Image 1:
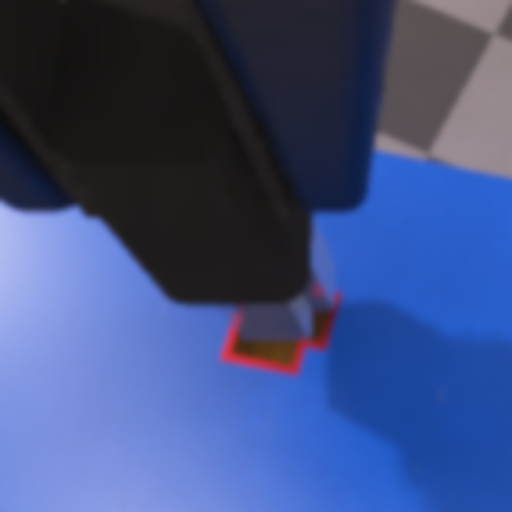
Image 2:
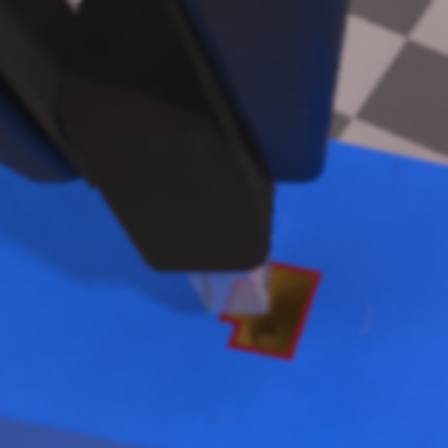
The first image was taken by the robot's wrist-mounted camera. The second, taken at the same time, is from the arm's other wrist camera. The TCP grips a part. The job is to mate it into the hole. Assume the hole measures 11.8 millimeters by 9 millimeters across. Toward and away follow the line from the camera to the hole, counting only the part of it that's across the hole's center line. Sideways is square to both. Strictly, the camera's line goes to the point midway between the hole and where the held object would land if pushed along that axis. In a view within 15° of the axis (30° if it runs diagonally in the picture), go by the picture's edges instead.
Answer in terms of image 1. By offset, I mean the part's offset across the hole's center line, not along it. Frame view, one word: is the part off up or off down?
down
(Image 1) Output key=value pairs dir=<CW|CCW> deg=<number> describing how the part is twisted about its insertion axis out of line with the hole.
dir=CCW deg=14
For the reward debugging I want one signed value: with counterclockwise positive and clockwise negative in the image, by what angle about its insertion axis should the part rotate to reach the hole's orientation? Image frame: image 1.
-14°
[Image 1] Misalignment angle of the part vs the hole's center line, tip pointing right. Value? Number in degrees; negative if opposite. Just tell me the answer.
-1
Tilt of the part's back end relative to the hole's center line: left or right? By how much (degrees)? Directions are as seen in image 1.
right, 1°
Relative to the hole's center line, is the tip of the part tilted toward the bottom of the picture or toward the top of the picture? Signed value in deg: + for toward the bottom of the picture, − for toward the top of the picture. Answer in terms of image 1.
3
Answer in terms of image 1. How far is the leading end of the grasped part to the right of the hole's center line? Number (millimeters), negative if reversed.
2.7
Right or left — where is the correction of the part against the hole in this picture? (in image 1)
Left
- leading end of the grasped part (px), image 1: (280, 288)
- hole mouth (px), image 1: (276, 310)
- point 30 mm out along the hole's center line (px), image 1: (182, 188)
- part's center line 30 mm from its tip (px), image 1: (187, 134)
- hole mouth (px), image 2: (275, 308)
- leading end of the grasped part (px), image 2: (242, 270)
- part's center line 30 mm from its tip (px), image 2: (174, 122)
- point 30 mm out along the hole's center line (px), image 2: (229, 171)
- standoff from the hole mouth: 8.4 mm
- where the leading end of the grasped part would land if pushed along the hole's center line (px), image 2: (255, 303)
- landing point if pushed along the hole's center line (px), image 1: (300, 316)
